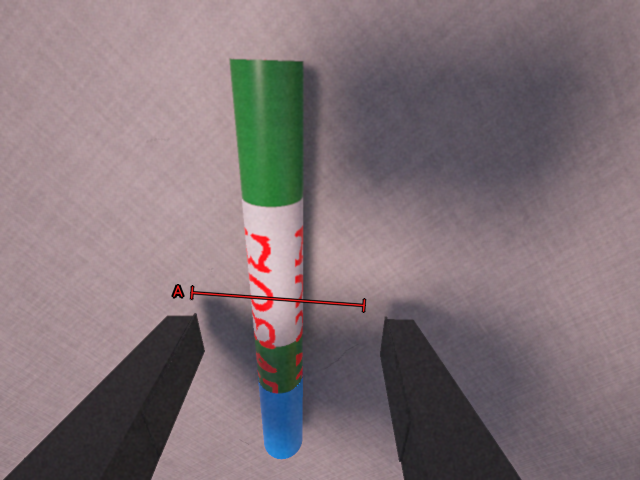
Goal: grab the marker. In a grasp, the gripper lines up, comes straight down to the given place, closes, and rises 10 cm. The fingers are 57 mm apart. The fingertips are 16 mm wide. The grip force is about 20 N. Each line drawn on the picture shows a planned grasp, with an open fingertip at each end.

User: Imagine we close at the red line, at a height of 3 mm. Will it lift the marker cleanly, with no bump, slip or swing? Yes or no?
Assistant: Yes
